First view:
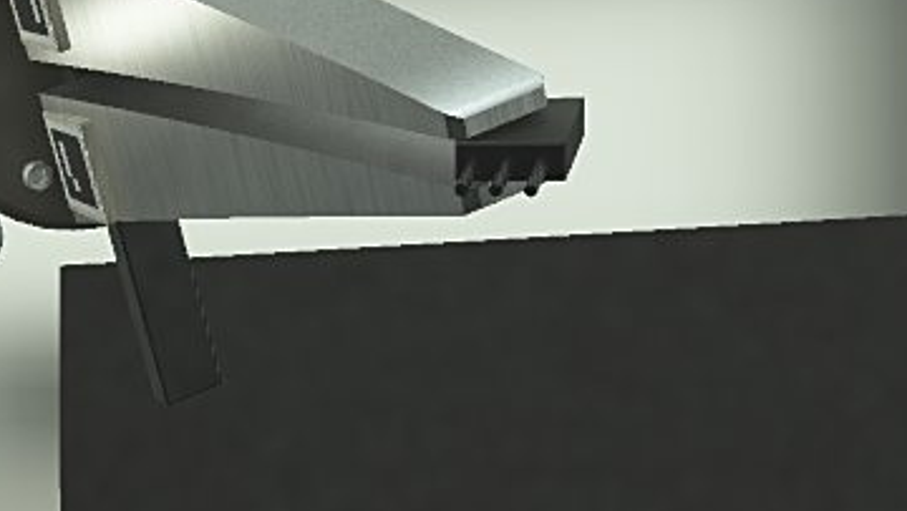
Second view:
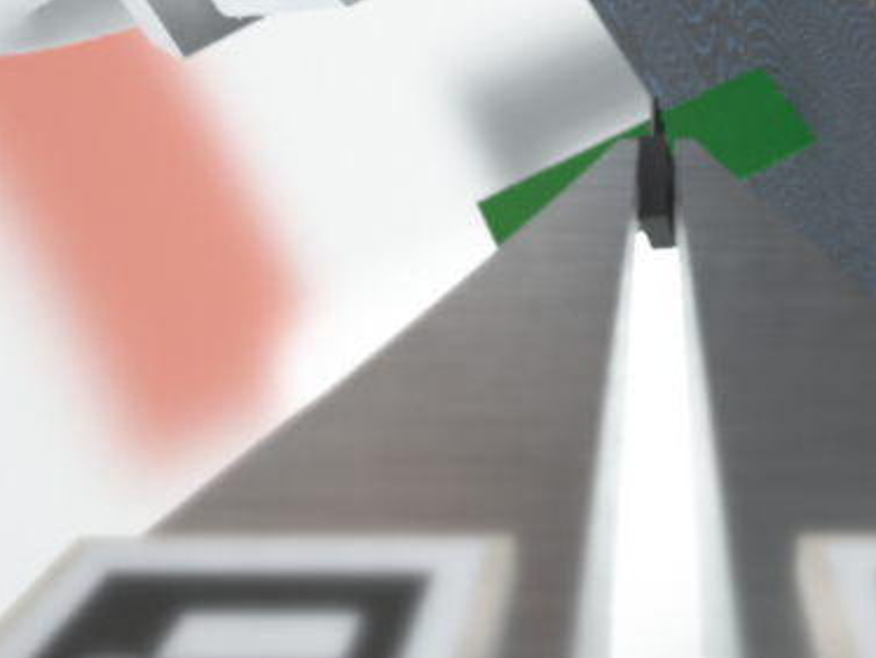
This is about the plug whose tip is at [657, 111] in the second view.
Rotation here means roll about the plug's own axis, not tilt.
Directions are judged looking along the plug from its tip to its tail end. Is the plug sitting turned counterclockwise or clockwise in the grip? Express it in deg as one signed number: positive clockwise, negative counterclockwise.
10

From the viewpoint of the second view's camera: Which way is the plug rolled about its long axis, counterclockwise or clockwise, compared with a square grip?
counterclockwise

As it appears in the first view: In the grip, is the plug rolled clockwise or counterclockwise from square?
clockwise
